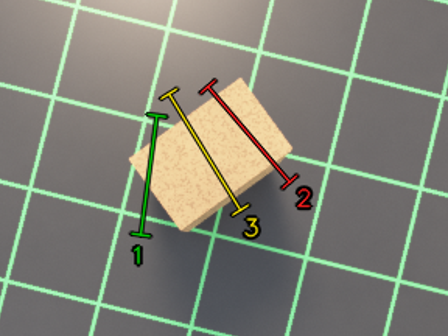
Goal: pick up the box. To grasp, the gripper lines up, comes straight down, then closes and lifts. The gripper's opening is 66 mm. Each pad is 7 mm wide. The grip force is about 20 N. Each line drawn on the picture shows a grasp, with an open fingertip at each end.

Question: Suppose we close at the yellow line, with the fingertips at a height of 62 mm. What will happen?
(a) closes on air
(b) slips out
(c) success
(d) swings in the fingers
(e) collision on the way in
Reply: c
